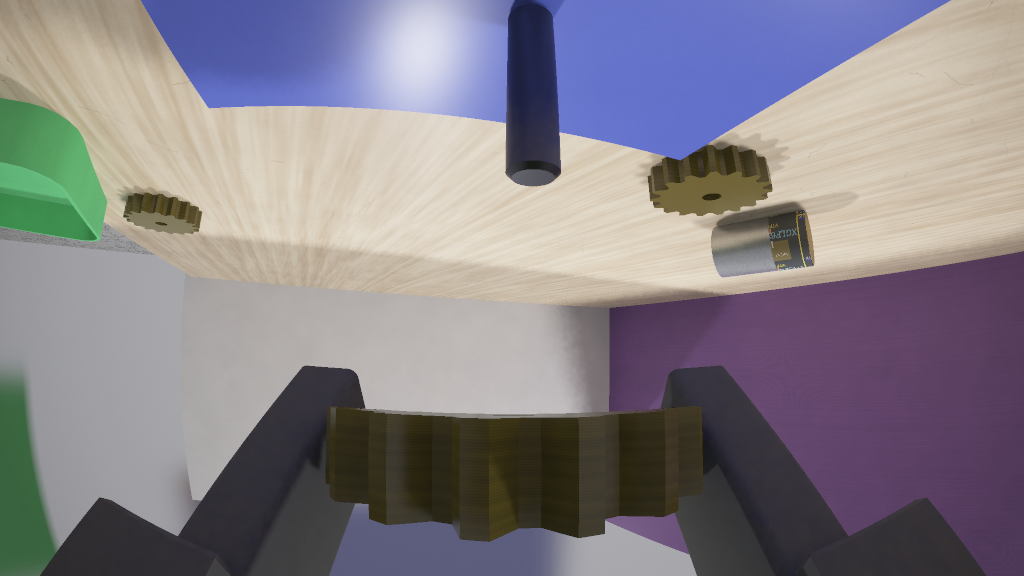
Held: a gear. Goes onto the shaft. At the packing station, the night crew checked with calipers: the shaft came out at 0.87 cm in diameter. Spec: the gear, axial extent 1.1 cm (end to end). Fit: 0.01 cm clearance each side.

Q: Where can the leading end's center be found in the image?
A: (514, 415)

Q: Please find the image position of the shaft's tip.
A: (533, 178)

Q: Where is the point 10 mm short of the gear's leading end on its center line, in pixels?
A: (514, 478)

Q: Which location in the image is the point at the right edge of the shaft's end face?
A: (554, 178)

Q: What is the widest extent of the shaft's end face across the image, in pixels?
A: 43

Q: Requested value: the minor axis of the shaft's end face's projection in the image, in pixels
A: 17

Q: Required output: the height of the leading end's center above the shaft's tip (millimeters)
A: 36

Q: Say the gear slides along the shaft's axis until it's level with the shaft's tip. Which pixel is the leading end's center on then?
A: (515, 187)

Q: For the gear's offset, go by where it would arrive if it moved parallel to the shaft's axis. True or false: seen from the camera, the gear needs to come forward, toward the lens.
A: True

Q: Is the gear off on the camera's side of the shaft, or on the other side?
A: the other side

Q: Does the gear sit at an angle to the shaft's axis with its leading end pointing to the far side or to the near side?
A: Far side

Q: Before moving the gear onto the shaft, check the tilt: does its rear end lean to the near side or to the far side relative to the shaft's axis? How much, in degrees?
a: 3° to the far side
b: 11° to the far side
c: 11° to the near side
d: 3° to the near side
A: c

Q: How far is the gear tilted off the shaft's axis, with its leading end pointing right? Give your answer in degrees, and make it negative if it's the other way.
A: -1

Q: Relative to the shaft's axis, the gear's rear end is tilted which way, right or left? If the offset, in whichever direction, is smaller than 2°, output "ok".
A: ok
